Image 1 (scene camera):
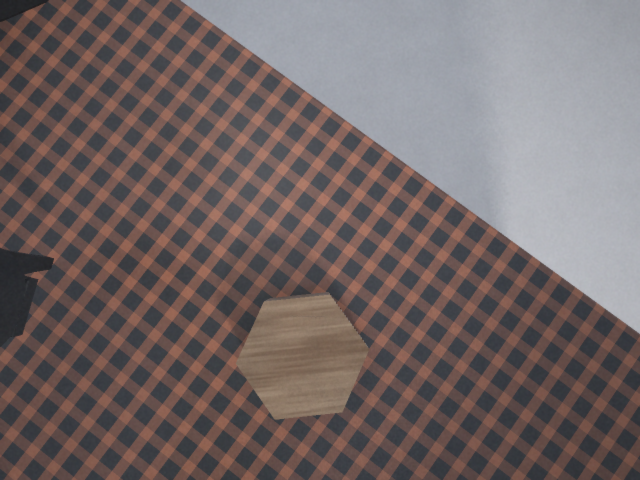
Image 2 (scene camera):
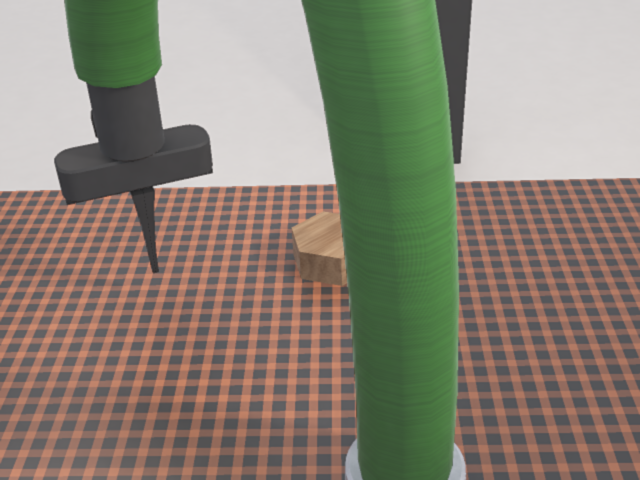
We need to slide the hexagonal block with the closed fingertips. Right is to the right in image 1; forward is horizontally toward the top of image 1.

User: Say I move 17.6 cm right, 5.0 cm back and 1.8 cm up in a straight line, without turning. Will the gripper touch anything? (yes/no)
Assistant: no
